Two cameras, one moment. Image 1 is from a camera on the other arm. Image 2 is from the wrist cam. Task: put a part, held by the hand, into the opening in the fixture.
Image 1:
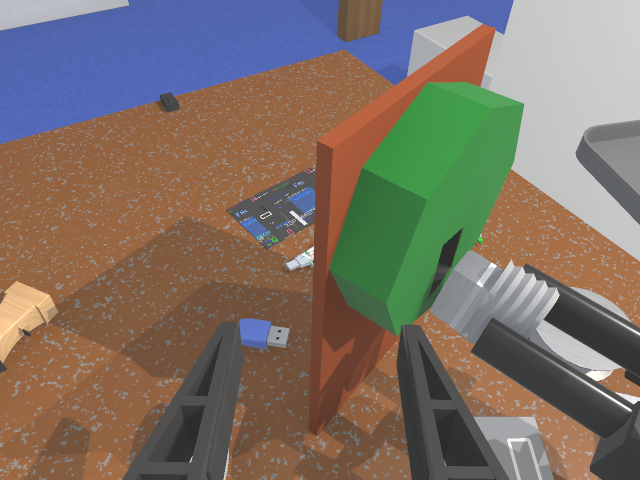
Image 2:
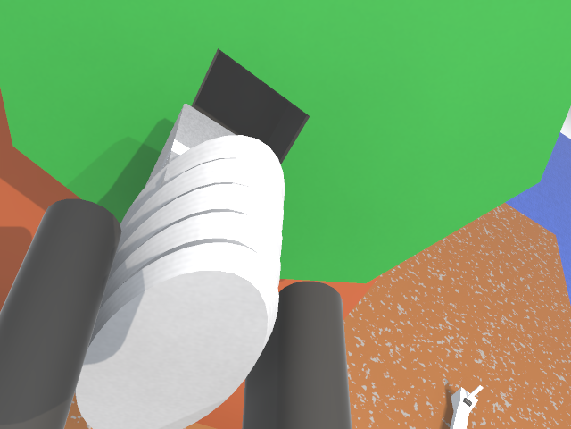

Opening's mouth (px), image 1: [446, 260]
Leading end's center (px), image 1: [450, 278]
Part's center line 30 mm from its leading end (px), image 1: [512, 319]
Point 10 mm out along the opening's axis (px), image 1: [467, 271]
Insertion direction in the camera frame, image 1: [-0.78, -0.46, 0.42]
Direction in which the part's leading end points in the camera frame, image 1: [-0.79, -0.54, 0.29]
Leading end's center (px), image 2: [200, 185]
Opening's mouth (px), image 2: [229, 152]
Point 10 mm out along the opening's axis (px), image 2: [225, 182]
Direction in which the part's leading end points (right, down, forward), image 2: [0.04, -0.71, 0.70]
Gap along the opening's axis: 5 mm
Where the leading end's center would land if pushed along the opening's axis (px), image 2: [203, 171]
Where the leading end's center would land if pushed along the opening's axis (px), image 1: [440, 273]
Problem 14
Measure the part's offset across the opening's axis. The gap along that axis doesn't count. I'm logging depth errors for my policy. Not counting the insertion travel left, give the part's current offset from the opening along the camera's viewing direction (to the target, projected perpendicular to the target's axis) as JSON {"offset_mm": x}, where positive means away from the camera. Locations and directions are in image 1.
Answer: {"offset_mm": 3}
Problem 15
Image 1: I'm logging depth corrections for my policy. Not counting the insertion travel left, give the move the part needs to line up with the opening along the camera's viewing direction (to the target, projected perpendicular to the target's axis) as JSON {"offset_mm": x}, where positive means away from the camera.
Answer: {"offset_mm": -3}
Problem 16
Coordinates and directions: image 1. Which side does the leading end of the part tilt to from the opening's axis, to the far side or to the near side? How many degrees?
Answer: Near side, 7 degrees
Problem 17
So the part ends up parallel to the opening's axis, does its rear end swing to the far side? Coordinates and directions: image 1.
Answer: No
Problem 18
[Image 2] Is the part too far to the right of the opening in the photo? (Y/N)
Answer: N
